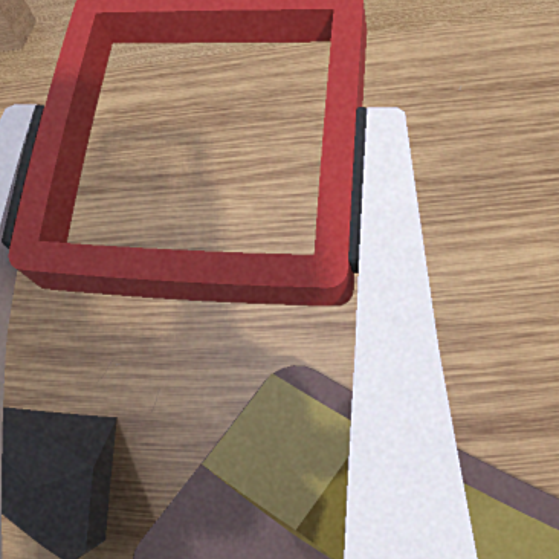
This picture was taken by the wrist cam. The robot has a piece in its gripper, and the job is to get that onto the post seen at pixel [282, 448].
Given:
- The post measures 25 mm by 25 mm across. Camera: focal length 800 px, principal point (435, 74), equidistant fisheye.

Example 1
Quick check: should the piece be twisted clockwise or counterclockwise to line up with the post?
clockwise
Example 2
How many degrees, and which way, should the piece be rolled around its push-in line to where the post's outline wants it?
31.0° clockwise.
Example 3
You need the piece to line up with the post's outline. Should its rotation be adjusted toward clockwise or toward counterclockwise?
It should be adjusted toward clockwise.
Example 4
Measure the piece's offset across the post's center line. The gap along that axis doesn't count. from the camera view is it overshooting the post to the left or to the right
to the right
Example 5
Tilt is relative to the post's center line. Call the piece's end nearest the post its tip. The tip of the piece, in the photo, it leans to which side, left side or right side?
left
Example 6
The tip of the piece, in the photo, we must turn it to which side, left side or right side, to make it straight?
right
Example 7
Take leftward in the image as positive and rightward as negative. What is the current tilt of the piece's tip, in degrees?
7.4°
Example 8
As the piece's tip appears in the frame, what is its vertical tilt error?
Tip tilted up
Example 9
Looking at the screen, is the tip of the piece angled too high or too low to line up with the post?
Too high
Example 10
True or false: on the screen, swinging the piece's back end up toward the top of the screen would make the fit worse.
False
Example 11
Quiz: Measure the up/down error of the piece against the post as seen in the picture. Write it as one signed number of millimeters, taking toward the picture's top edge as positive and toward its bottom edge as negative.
+17 mm
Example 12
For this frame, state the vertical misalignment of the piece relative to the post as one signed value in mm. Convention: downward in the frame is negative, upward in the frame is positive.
+17 mm
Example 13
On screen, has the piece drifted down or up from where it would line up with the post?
Up
